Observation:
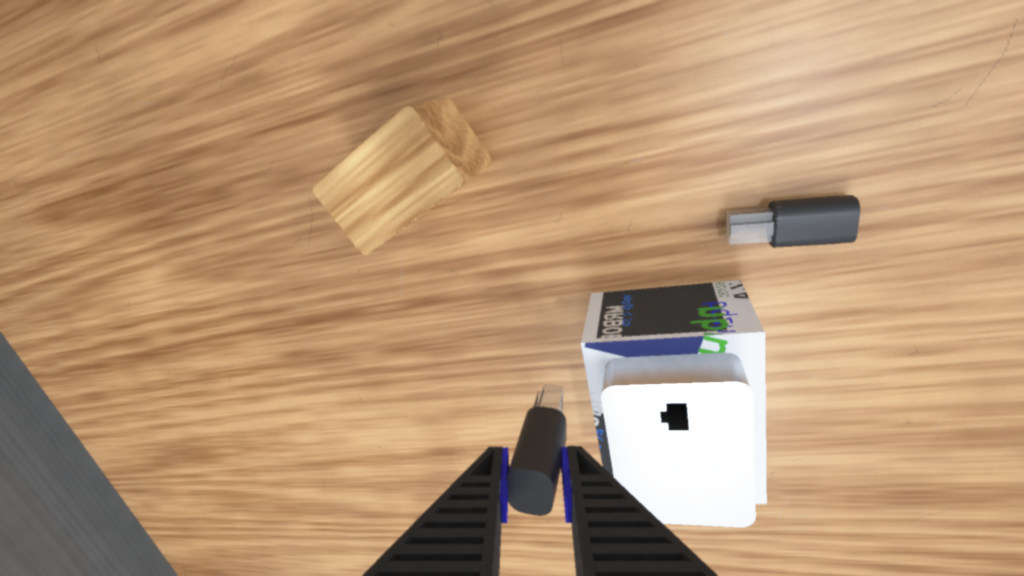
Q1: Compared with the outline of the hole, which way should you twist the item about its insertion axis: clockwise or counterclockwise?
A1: Twist it counterclockwise.
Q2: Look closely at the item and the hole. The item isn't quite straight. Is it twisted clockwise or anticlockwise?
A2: clockwise
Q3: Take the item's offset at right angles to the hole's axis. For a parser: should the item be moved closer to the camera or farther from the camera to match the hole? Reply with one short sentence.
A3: It should be moved farther from the camera.
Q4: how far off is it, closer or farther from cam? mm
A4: closer, 4 mm
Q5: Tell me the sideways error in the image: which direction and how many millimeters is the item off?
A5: Left, 42 mm
